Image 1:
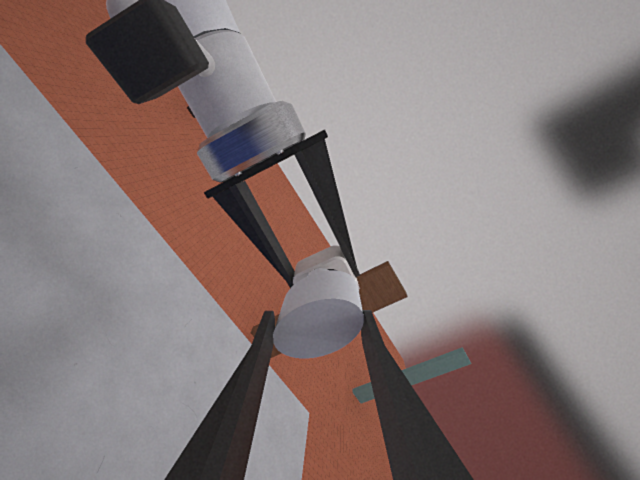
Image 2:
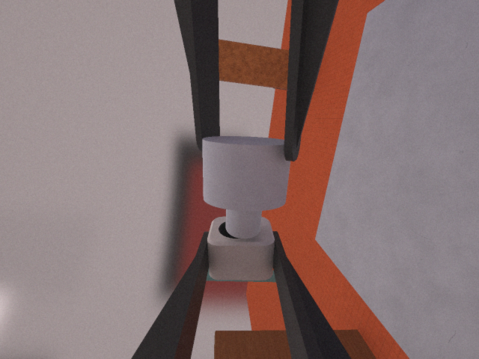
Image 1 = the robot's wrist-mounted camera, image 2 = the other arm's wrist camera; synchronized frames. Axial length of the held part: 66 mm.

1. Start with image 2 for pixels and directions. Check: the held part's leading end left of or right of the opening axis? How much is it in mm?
Right, 5 mm
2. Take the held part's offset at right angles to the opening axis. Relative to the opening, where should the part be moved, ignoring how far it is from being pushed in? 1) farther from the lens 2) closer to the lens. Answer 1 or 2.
1
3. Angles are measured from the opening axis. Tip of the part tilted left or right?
Left
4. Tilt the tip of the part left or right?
Right
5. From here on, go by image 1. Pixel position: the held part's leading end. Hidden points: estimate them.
(321, 282)
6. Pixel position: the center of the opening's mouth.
(329, 284)
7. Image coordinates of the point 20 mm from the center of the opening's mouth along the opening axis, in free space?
(330, 295)
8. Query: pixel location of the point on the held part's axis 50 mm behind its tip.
(318, 315)
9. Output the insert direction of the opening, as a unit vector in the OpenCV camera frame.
[-0.01, -0.29, 0.96]
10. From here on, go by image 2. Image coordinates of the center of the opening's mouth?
(236, 228)
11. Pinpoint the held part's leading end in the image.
(243, 228)
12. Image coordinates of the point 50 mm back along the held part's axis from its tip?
(246, 164)
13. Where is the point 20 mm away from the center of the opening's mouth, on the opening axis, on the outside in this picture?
(236, 204)
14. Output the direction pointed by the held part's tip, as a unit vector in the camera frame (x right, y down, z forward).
[-0.04, 0.95, 0.32]
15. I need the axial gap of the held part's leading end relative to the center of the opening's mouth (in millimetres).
3 mm
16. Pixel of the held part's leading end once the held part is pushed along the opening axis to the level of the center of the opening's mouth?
(243, 232)
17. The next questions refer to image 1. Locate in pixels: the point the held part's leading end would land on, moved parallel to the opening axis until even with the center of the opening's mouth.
(321, 280)
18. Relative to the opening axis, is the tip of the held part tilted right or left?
Right
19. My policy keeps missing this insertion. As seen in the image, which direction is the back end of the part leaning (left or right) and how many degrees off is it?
Left, 3 degrees
